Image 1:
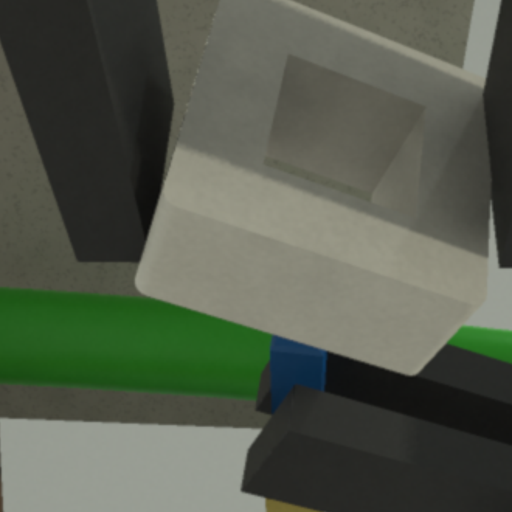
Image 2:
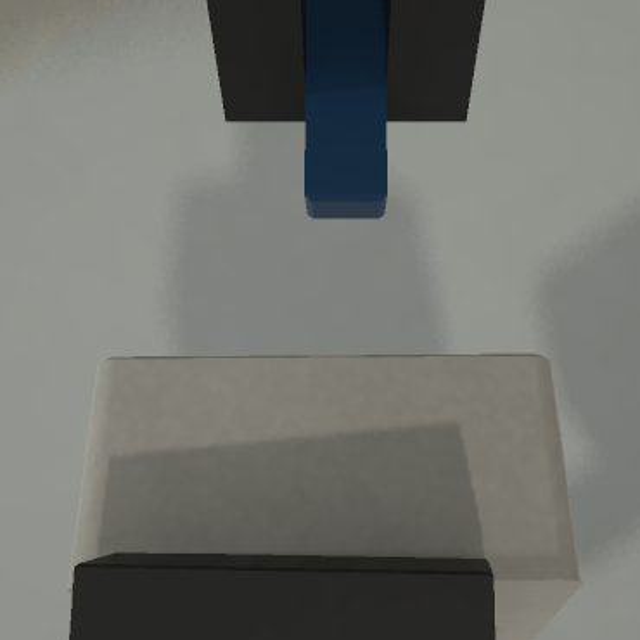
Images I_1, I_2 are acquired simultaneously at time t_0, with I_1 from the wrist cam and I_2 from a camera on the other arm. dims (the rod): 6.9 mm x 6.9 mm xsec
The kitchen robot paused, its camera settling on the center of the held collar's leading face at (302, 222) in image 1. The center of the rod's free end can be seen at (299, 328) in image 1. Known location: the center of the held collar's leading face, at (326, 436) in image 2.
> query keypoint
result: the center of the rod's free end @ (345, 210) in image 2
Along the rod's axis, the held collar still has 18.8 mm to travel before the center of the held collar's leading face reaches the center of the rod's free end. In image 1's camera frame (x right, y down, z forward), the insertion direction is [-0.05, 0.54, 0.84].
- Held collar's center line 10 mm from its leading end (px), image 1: (332, 165)
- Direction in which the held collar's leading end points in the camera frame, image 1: [-0.35, 0.46, 0.81]
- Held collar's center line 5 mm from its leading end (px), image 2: (326, 497)
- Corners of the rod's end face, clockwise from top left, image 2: (311, 201), (380, 201), (378, 219), (313, 219)
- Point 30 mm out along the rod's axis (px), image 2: (345, 583)
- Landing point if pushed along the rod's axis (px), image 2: (327, 211)
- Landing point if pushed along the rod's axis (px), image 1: (300, 318)
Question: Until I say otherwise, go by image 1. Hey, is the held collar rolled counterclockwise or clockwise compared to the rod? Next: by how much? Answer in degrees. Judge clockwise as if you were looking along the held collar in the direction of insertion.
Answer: 0.8° clockwise
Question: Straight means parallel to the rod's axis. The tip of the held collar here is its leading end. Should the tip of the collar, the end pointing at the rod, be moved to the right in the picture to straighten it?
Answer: Yes
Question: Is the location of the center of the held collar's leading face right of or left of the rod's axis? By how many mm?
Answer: 0.1 mm right
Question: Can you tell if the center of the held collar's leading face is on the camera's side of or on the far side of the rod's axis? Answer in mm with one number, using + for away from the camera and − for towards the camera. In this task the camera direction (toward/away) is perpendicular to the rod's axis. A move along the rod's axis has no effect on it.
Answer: 1.6
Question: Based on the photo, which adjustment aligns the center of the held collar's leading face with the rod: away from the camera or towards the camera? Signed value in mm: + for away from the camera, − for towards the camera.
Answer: -1.6
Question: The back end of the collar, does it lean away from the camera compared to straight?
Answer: No
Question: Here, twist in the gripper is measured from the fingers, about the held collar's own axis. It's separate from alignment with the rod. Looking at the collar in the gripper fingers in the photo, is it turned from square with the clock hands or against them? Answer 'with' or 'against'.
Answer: with
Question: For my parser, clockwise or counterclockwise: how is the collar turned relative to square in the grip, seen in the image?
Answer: clockwise
